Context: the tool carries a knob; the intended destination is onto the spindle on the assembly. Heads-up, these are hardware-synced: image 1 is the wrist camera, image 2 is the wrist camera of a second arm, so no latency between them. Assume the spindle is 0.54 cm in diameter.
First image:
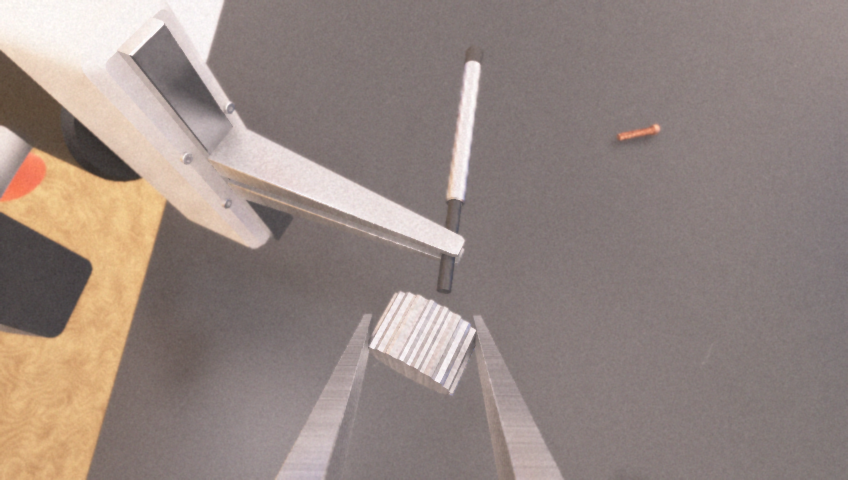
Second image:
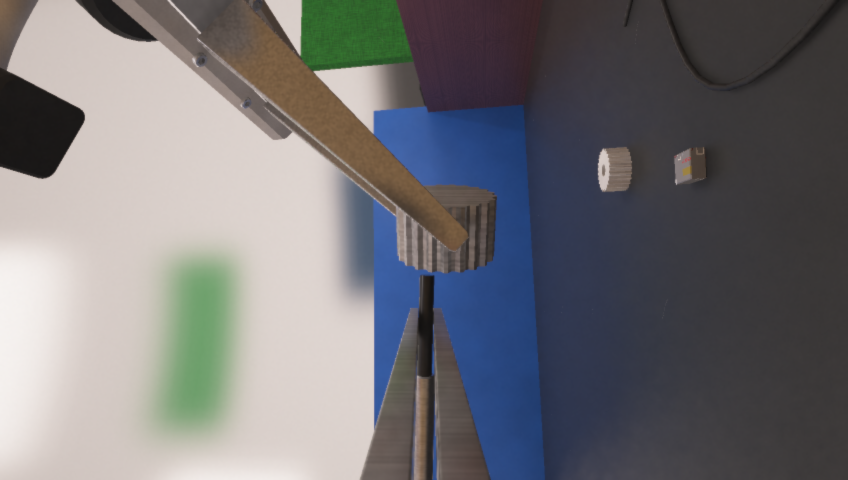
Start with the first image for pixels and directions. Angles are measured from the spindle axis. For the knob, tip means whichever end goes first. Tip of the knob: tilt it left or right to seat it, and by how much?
Left by 19°

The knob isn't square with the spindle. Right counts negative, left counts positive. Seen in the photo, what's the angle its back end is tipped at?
19°

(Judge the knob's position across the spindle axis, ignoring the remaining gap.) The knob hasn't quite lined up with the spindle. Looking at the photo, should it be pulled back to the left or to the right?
It should be pulled back to the right.

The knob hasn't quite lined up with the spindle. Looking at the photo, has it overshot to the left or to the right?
It has overshot to the left.

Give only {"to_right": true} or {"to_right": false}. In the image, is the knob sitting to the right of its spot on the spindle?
{"to_right": false}

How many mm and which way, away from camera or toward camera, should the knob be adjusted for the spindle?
6.6 mm toward the camera.

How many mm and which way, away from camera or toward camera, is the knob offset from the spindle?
6.6 mm away from the camera.
